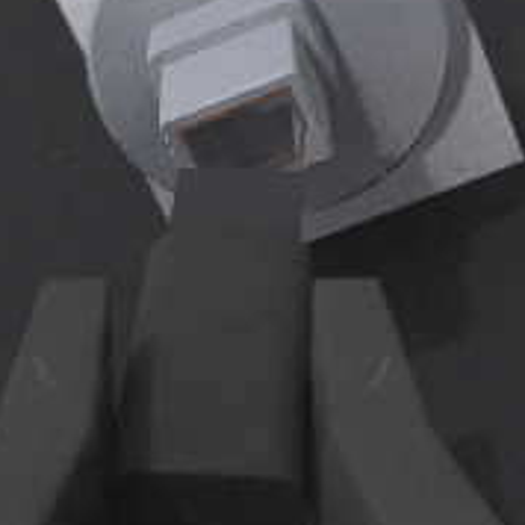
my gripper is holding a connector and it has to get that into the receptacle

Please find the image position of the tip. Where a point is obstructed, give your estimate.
[240, 200]
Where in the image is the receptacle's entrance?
[247, 141]
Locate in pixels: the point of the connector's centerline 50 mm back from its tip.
[208, 486]
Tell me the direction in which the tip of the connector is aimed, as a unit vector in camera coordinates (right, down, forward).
[0.07, -0.48, 0.87]
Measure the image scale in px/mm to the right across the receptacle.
8.2
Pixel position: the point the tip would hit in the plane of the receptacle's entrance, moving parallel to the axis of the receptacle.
[236, 119]
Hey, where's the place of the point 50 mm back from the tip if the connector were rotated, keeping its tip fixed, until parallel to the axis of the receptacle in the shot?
[253, 471]
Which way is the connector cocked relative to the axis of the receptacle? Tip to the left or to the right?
Right
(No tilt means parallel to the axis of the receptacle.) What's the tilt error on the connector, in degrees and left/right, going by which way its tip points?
4° right
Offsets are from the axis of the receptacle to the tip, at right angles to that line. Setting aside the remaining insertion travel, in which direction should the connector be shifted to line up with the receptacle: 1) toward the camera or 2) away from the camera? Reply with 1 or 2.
2
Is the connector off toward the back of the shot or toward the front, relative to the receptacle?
Toward the front
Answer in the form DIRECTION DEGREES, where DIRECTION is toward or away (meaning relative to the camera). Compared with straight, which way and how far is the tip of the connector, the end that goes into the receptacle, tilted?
toward 2
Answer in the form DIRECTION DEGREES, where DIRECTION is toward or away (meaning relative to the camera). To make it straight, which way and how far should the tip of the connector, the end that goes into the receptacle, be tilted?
away 2
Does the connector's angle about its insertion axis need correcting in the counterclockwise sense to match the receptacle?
Yes.
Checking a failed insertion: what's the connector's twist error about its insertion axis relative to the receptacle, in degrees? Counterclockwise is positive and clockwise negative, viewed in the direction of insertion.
-23°
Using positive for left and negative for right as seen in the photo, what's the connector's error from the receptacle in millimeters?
+1.1 mm
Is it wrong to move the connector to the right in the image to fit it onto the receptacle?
No
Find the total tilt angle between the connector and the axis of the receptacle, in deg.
5 degrees
